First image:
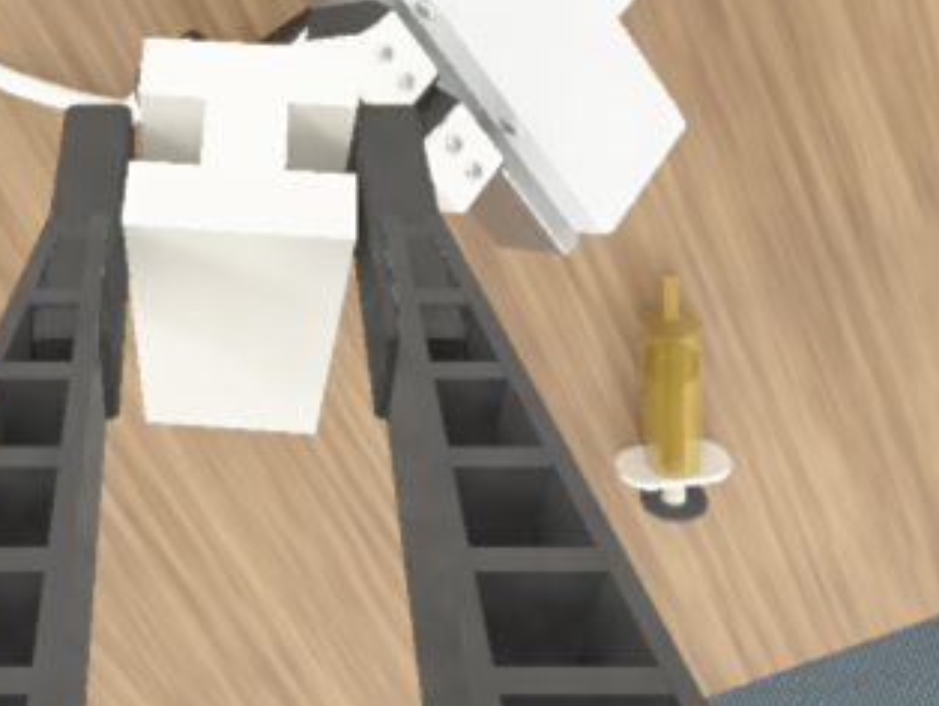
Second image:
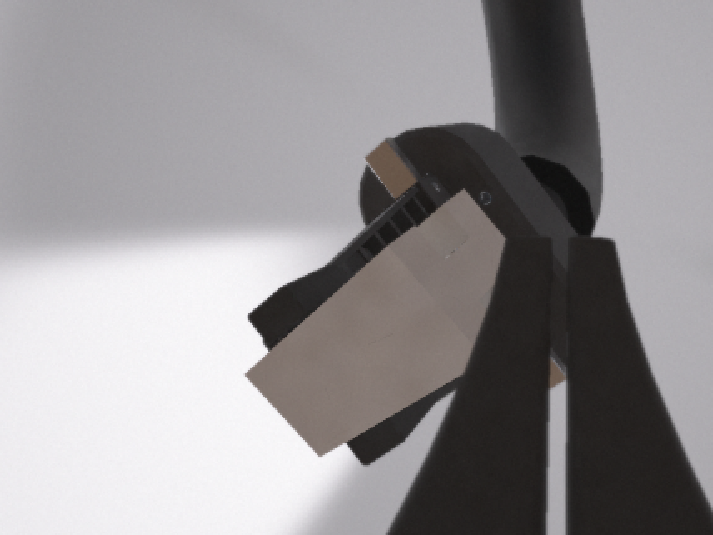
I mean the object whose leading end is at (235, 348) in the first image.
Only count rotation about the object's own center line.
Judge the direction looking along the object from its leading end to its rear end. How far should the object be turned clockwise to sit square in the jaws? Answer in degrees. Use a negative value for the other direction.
4
